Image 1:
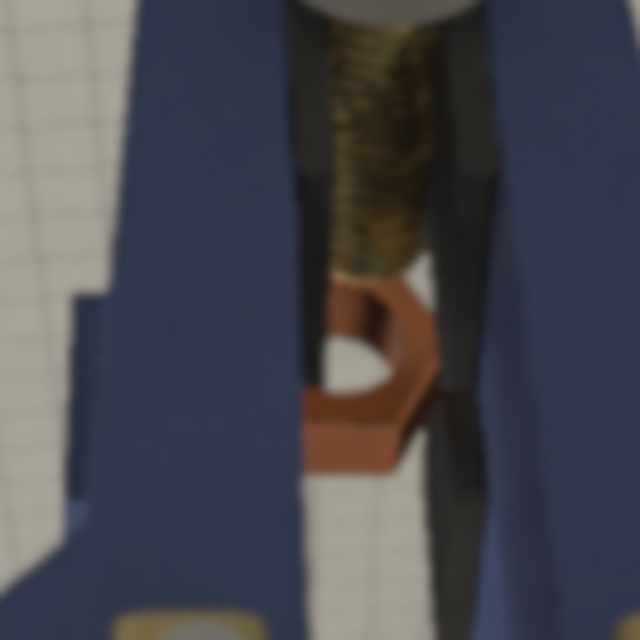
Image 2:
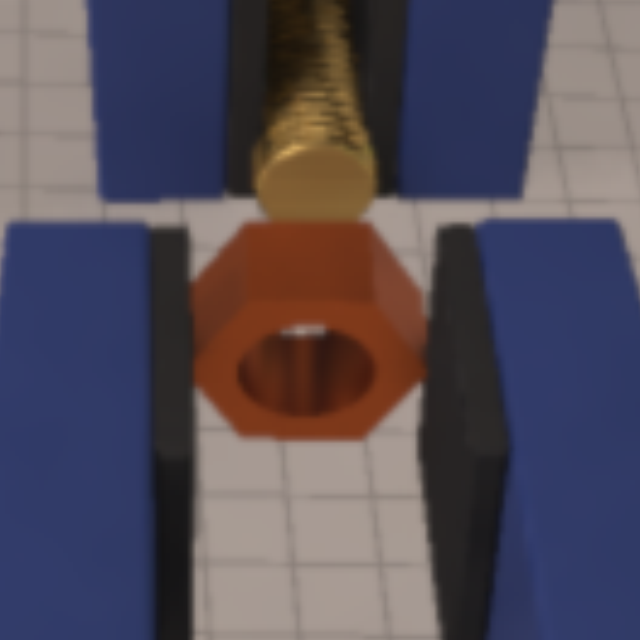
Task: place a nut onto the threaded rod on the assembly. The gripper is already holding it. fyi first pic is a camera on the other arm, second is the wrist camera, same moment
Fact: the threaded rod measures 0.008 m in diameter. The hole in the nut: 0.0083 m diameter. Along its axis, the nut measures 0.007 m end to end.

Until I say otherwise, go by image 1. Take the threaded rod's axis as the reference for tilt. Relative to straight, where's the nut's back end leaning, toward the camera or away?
It's leaning away from the camera.

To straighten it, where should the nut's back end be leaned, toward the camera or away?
It should be leaned toward the camera.

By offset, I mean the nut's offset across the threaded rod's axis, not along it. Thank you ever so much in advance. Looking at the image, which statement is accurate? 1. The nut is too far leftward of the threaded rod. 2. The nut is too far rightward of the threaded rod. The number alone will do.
1

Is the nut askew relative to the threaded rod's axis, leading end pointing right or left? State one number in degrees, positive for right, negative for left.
1

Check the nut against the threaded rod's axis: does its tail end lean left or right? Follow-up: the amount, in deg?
left, 1 deg

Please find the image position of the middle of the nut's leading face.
(340, 337)

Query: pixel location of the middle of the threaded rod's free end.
(367, 239)

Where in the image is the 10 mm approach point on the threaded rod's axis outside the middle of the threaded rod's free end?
(360, 341)

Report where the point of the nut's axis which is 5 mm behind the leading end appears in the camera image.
(336, 377)

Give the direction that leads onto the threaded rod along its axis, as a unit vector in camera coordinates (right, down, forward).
[0.00, -0.72, -0.70]

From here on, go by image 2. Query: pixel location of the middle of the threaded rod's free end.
(316, 191)

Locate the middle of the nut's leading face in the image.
(303, 289)

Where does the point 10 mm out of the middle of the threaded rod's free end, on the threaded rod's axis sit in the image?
(325, 292)

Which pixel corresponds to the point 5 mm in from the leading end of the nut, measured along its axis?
(305, 350)

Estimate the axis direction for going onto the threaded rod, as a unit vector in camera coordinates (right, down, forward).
[0.01, -0.66, 0.75]

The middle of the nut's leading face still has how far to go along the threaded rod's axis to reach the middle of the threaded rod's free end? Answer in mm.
10 mm

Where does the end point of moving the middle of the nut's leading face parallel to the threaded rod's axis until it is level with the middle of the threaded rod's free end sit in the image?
(295, 192)

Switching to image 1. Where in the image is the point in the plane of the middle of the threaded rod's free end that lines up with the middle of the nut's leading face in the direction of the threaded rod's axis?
(346, 238)

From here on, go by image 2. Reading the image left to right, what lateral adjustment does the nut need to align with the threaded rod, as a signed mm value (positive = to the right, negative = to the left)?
+1 mm

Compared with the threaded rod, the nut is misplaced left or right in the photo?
Left
